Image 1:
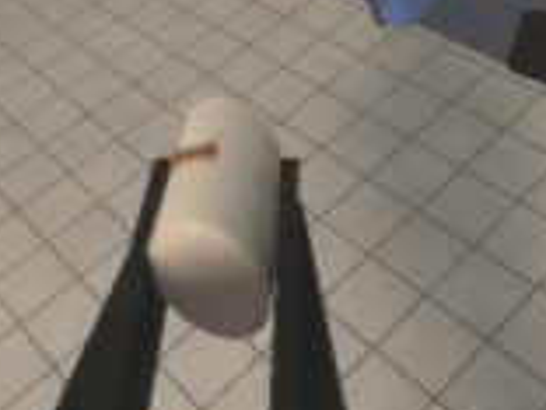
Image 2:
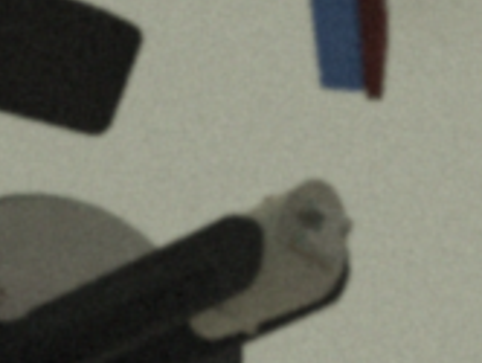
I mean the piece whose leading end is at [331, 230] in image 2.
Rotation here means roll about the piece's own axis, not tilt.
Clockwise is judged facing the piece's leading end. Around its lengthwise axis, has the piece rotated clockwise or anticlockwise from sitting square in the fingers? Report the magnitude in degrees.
clockwise, 19.0 deg

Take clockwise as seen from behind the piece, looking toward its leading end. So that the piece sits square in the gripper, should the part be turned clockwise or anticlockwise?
clockwise

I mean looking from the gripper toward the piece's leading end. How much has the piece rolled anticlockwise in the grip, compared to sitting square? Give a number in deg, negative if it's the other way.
19.0

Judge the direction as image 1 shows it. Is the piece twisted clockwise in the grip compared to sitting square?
no
